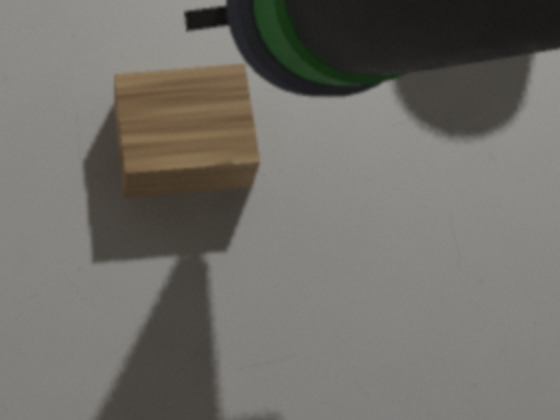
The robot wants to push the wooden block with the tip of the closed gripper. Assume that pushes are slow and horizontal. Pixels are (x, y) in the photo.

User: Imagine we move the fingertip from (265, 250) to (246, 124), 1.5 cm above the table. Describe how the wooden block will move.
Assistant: It slides, and turns counterclockwise by about 30° (seen from above).
